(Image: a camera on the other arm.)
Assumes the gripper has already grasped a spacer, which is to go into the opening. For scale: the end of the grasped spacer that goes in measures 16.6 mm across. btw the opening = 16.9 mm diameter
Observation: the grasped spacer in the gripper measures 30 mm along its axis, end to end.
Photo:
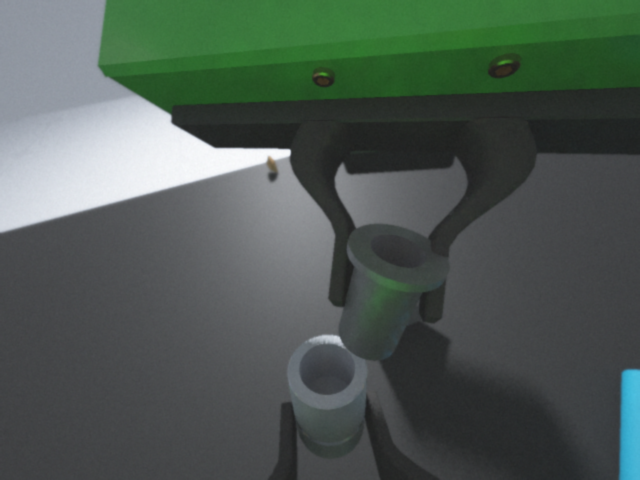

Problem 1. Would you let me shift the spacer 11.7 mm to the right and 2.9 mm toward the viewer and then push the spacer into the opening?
No. That move goes the wrong way. Tilt the spacer's tail end 11.0° to the left and 2.2° away from the viewer, pivoting on its tip. Shift the spacer 11.7 mm to the left and 2.9 mm toward the viewer. Then slide it straight in.
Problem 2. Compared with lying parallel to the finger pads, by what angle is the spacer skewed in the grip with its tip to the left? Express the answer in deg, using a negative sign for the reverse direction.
11.2
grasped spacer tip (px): x=367, y=333
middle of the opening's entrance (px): x=327, y=366
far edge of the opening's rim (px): x=328, y=343
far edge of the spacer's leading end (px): x=365, y=311
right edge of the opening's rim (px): x=355, y=368
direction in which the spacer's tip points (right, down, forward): [-0.14, 0.82, 0.55]
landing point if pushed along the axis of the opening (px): x=365, y=359
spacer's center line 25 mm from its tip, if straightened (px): x=371, y=261
